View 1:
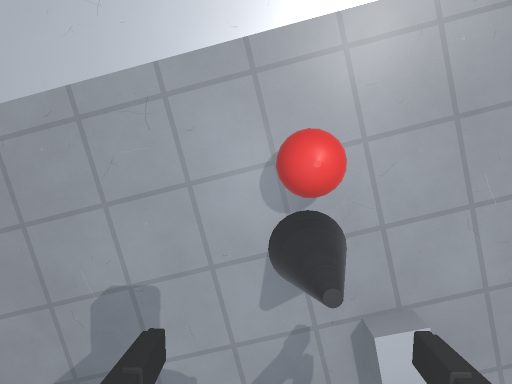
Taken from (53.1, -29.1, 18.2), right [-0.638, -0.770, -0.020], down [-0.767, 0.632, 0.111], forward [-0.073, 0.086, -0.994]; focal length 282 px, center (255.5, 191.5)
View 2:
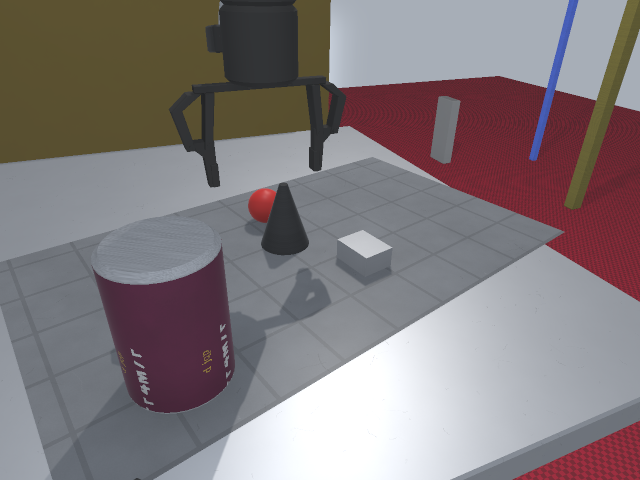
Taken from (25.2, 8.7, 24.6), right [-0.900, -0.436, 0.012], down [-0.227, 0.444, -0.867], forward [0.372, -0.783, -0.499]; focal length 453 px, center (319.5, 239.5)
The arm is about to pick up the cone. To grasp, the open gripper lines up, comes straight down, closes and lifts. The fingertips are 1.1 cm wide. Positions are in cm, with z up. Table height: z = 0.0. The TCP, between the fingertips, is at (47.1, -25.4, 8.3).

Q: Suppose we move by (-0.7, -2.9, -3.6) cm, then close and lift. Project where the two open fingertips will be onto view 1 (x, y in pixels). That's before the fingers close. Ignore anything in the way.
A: (242, 273) and (430, 274)

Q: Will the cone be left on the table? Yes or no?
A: No
